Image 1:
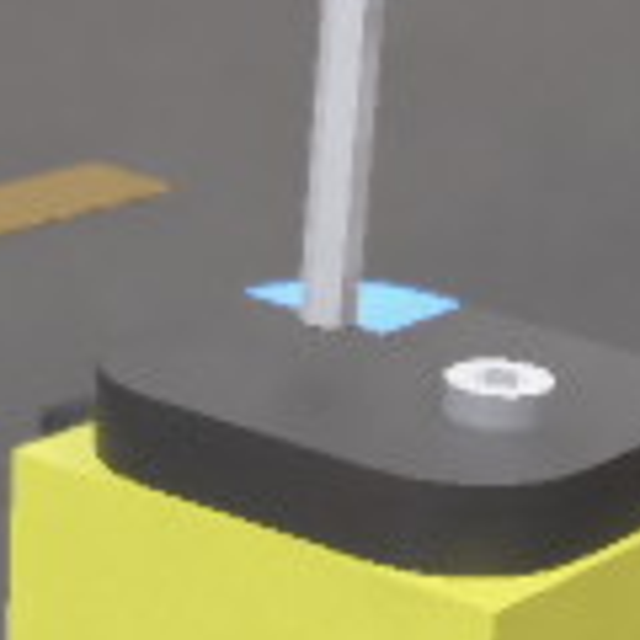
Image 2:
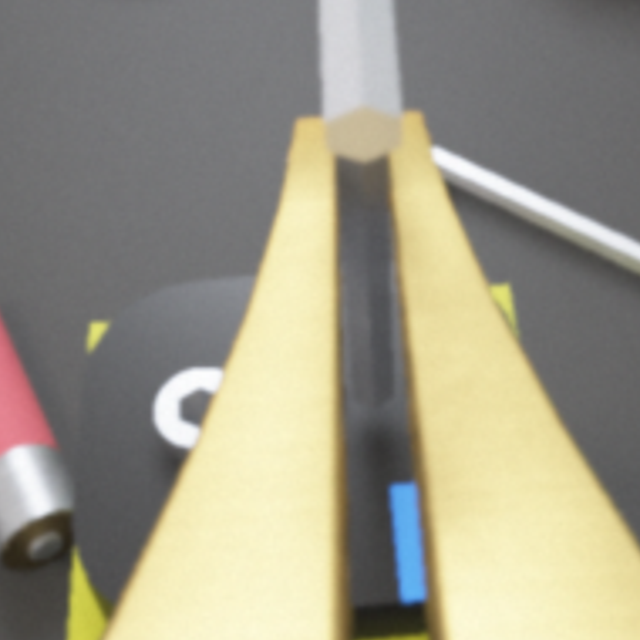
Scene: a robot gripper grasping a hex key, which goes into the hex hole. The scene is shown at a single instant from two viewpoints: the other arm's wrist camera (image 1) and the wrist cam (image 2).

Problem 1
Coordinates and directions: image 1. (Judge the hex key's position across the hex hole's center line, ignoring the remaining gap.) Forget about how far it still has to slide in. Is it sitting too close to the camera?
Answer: No
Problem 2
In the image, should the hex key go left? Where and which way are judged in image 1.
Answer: No
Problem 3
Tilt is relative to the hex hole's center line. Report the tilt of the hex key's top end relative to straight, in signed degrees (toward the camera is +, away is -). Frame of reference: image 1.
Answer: -2°
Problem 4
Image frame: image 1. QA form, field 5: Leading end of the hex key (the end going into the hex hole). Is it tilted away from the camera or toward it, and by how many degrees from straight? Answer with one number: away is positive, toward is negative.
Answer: -2°
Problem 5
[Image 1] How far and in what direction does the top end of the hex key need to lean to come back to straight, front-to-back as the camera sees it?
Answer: 2° toward the camera
